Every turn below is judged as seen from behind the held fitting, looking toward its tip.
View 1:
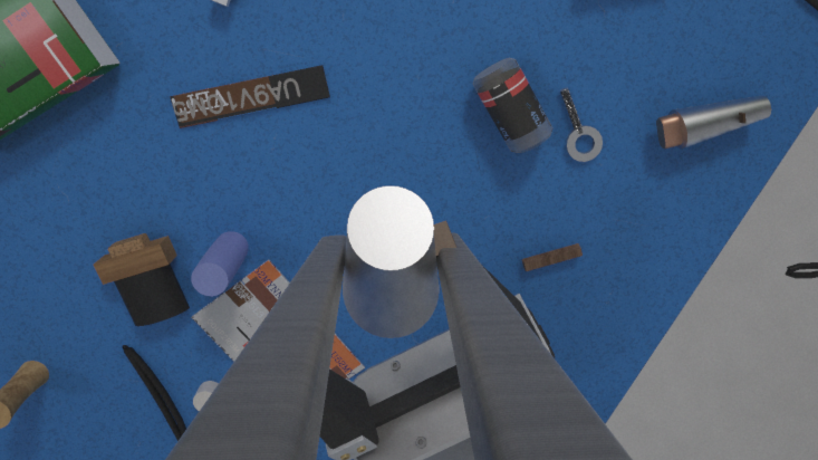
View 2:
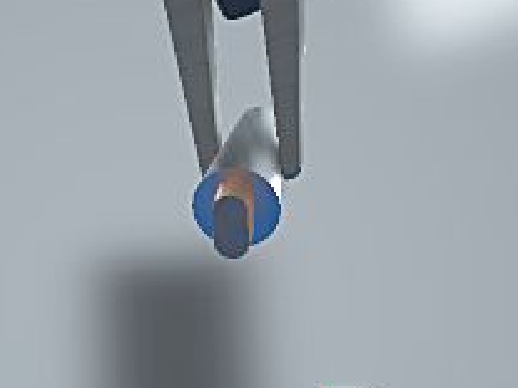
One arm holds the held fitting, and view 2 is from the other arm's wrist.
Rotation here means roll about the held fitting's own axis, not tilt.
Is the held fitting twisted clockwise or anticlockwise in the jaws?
Anticlockwise
